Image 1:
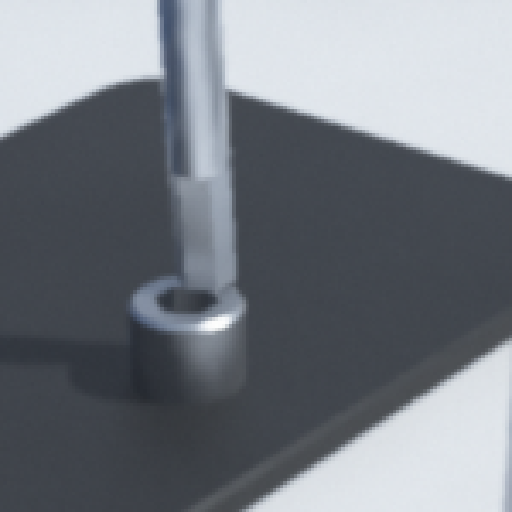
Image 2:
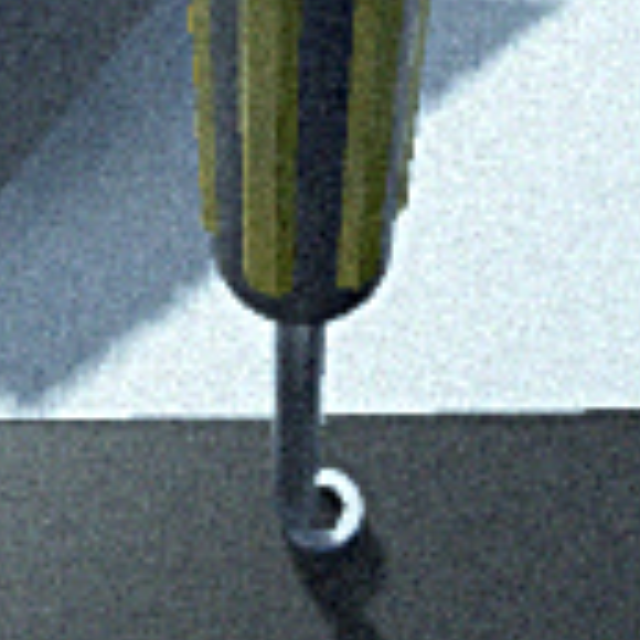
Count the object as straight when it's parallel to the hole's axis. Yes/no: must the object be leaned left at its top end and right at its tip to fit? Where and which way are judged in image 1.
no
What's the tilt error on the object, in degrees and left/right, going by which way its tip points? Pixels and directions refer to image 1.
2° right
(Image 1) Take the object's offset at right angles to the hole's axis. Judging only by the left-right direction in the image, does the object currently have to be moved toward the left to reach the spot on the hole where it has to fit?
Yes
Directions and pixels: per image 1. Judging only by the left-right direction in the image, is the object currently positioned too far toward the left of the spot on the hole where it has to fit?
No
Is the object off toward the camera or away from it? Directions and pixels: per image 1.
away
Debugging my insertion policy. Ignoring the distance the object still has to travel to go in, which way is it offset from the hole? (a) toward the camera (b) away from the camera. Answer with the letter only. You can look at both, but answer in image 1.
b
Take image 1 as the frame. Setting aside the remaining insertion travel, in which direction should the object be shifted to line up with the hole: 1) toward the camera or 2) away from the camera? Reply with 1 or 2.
1
